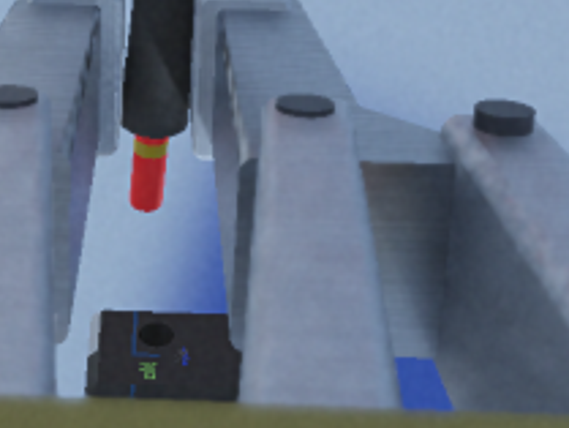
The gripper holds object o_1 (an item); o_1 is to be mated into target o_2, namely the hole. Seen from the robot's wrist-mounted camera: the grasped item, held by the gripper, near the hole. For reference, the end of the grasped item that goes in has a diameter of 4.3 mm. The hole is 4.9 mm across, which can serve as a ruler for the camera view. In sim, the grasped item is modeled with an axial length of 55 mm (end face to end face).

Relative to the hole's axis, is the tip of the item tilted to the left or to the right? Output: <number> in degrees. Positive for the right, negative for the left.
-3
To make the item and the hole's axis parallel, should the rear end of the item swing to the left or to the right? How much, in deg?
left, 3°
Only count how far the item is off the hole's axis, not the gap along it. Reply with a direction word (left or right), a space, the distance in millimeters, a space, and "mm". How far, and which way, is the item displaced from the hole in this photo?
left 2.0 mm
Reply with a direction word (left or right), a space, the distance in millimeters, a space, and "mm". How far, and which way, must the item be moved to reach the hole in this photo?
right 2.0 mm
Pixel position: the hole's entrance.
[156, 334]
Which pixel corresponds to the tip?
[145, 202]
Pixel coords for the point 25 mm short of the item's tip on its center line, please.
[160, 33]
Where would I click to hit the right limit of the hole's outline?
[174, 335]
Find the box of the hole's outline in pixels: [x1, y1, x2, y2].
[138, 322, 174, 346]
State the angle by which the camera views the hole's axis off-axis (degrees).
47°
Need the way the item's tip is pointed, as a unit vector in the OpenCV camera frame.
[-0.06, 0.85, 0.53]
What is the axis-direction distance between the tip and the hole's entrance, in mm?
23.0 mm
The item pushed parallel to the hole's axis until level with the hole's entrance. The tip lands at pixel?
[142, 334]
